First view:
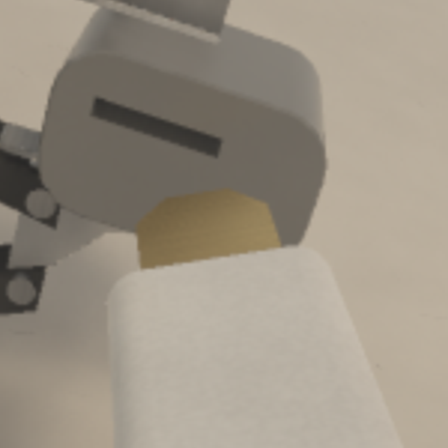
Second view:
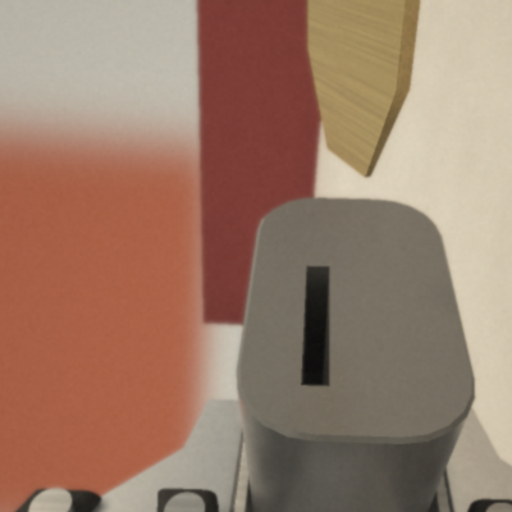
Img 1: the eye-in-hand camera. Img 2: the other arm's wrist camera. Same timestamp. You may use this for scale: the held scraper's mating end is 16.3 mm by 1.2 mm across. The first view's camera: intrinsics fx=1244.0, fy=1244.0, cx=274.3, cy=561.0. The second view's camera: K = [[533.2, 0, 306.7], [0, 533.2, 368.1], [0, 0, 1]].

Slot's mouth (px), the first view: (156, 127)
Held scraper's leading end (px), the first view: (196, 195)
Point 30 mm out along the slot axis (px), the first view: (133, 203)
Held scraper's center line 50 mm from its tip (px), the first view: (238, 383)
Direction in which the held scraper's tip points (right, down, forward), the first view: [-0.13, -0.59, 0.79]
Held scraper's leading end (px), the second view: (347, 162)
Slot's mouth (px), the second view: (316, 319)
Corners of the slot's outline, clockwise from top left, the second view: (306, 265), (329, 266), (329, 386), (300, 385)
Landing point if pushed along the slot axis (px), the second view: (338, 276)
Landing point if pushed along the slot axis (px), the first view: (203, 161)
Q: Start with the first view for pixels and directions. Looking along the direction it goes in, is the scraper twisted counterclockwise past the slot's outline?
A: Yes.
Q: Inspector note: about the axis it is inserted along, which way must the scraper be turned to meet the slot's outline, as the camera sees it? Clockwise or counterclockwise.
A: clockwise
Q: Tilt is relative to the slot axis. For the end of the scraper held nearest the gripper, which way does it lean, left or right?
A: right
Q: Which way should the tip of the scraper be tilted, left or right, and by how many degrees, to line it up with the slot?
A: Right, 8 degrees
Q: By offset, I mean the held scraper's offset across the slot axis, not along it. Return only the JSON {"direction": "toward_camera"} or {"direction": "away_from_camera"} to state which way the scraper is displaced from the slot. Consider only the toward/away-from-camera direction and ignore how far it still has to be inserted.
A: {"direction": "away_from_camera"}
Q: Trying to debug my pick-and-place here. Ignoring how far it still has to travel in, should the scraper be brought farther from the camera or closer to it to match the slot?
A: Closer
